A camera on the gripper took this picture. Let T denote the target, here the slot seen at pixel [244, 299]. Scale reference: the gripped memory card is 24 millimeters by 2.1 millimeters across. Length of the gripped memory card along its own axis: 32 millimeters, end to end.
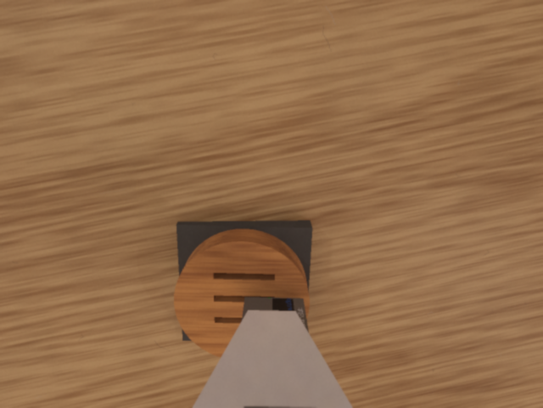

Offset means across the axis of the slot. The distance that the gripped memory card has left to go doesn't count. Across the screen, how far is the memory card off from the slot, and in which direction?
12.3 mm to the right
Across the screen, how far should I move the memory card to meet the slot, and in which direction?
12.3 mm to the left
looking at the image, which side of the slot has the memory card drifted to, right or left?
right
